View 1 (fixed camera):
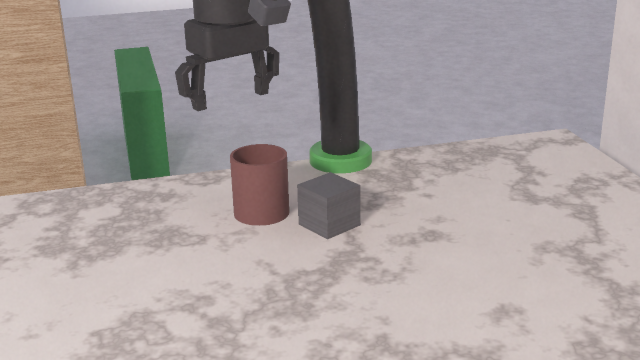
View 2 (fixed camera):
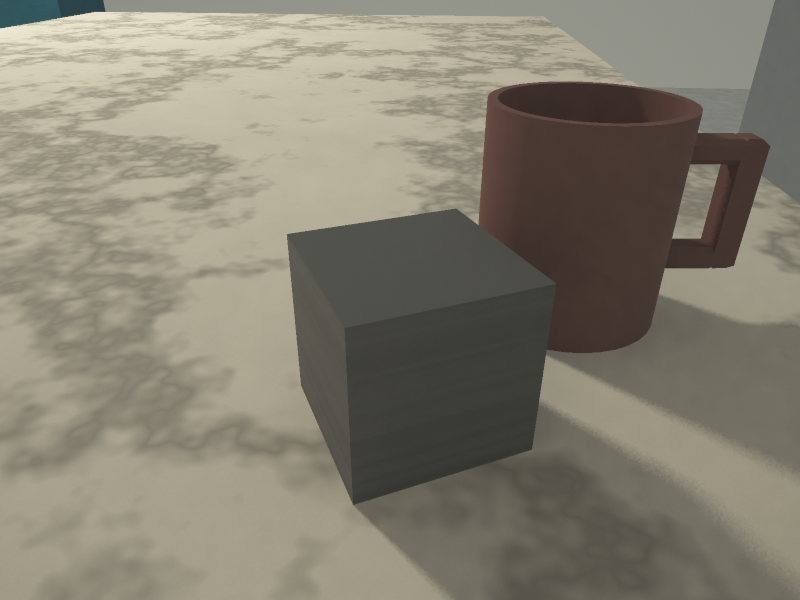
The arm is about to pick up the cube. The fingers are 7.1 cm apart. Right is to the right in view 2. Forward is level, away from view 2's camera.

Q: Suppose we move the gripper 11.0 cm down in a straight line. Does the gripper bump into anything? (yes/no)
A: yes
